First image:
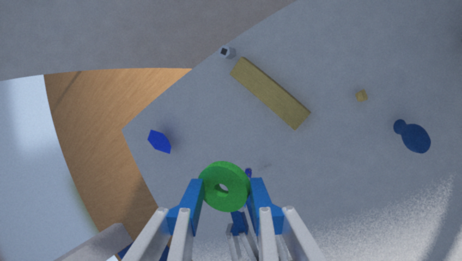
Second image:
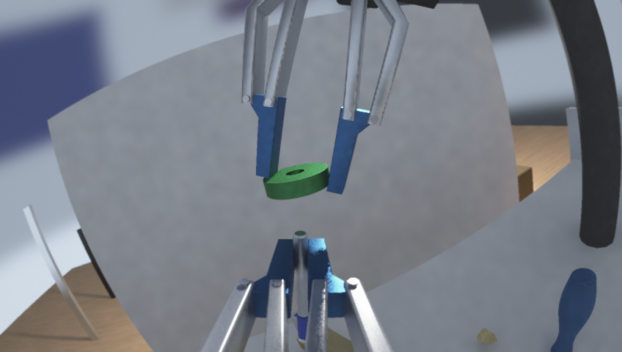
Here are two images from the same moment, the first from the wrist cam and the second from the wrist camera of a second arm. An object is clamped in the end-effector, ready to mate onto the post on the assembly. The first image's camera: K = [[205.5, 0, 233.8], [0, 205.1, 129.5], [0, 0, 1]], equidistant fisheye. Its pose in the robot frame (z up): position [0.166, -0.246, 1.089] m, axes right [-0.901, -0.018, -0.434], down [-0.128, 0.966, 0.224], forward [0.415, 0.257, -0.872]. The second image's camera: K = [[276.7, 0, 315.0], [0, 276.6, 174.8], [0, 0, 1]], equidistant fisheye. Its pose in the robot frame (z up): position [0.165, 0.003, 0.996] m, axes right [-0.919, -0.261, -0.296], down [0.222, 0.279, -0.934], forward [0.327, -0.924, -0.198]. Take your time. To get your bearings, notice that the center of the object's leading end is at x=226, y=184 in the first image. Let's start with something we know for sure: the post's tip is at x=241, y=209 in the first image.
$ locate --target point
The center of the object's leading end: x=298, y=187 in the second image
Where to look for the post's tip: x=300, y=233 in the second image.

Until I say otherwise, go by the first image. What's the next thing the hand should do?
Tilt the object's tail end 11° right and 3° closer to the camera, pivoting on its leading end. Shift the object 18.9 mm right and 32.1 mm farther from the camera. Then push it straight on.
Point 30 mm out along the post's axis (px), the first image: x=236, y=229
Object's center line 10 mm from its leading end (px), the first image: x=221, y=190
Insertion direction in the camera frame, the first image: [0.15, -0.25, 0.96]
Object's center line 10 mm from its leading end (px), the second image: x=295, y=172
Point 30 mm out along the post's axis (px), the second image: x=298, y=181
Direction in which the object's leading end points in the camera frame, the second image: [0.20, 0.95, 0.25]
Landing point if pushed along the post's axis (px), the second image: x=299, y=206
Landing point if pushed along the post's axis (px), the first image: x=228, y=176

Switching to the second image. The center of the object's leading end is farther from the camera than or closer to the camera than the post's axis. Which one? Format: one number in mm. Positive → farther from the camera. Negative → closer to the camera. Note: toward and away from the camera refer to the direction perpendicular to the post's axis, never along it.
37.2
